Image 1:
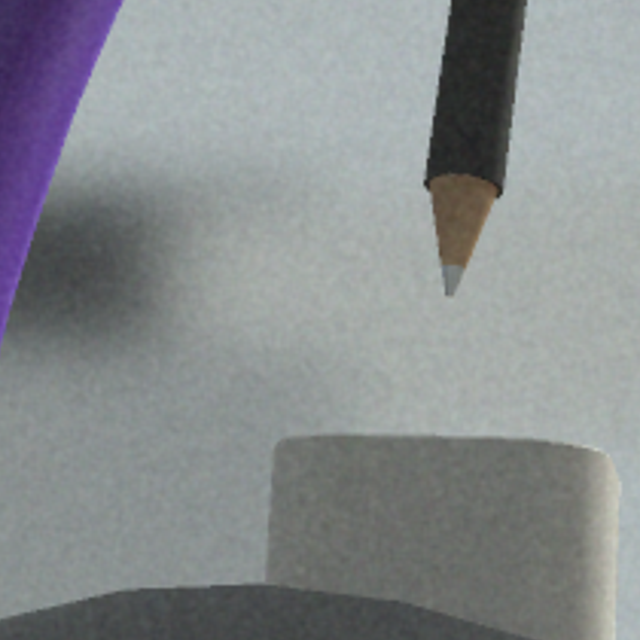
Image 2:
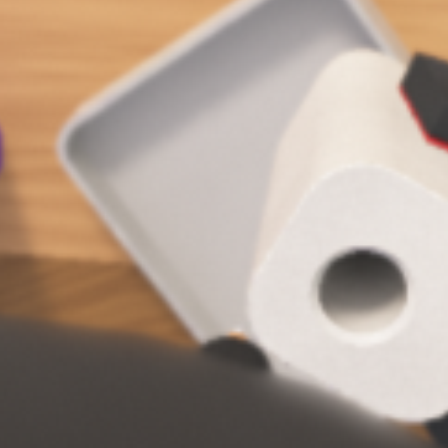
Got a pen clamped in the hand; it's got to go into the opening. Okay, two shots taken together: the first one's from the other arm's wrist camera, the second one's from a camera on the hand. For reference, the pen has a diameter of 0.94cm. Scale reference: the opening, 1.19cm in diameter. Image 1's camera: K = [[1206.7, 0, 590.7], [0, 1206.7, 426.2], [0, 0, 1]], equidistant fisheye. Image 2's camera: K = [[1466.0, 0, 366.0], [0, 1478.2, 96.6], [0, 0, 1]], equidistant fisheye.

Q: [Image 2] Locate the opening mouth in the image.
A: (363, 296)

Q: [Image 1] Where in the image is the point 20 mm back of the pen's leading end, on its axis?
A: (470, 136)

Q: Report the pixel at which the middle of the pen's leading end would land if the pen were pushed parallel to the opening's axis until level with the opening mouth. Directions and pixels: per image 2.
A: (252, 264)

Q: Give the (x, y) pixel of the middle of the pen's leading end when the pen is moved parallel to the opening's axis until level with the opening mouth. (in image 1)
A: (438, 487)

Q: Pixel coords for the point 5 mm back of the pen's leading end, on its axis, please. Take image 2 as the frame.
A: (235, 348)

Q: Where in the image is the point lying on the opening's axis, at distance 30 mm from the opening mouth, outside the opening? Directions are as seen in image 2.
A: (362, 397)

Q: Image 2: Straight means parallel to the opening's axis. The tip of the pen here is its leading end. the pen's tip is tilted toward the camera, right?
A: no

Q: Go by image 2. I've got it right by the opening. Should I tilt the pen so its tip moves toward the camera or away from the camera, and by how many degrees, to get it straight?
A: Tip toward the camera, 3.1°

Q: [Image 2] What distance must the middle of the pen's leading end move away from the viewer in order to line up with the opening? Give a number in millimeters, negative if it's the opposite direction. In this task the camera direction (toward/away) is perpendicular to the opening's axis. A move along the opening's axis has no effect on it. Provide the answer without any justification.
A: 3

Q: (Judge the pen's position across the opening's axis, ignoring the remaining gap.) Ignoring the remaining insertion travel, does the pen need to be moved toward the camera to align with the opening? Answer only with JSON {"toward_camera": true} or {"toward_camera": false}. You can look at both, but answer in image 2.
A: {"toward_camera": false}

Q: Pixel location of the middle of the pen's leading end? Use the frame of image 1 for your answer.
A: (449, 296)

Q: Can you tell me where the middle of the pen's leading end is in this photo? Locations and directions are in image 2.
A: (238, 332)

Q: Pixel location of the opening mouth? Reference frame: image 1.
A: (446, 468)

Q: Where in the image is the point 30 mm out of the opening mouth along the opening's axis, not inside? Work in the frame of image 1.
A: (464, 182)
